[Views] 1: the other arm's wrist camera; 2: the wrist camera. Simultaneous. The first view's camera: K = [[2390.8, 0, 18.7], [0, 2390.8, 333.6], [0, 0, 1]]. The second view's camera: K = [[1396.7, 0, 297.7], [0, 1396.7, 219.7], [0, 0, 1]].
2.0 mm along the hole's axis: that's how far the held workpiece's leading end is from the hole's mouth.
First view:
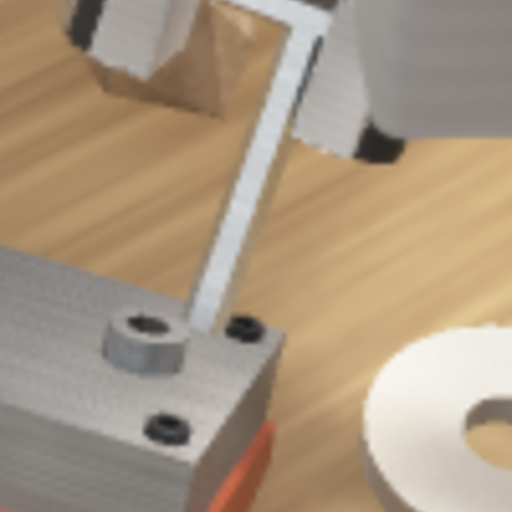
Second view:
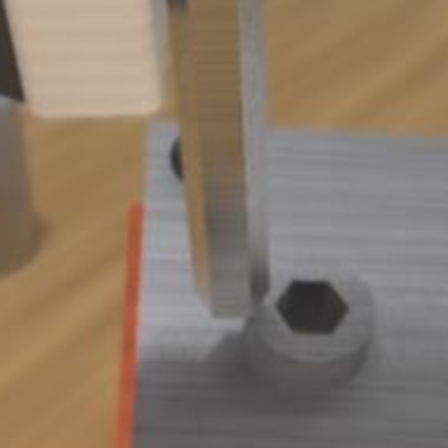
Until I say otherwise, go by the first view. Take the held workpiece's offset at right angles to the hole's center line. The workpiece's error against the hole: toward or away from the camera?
Toward

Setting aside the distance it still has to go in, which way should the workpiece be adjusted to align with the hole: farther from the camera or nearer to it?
Farther

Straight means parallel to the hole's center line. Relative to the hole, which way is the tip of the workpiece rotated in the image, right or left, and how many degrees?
Left, 6 degrees

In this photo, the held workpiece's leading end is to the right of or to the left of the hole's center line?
Right

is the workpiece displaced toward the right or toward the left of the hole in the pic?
toward the right

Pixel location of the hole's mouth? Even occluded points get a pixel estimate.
(149, 325)

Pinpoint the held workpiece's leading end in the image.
(201, 326)

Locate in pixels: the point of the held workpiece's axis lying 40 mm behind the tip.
(295, 65)

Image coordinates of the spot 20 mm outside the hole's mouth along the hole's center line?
(178, 194)

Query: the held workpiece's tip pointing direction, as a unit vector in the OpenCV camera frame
[-0.28, 0.86, 0.43]

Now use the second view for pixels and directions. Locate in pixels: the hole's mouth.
(311, 307)

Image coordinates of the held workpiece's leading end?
(232, 293)

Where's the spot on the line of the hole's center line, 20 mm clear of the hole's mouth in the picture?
(341, 158)

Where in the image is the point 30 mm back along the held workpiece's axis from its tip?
(217, 44)

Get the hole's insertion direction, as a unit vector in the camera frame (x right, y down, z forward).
[-0.11, 0.63, 0.77]

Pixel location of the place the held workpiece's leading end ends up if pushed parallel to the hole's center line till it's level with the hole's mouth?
(230, 307)

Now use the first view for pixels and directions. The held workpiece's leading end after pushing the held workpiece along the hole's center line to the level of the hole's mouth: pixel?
(198, 339)

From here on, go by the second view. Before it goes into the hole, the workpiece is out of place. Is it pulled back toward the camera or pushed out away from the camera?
Pulled back

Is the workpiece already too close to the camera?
Yes

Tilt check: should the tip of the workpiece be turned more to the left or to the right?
left

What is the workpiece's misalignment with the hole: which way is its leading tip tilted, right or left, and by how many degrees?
Right, 6 degrees
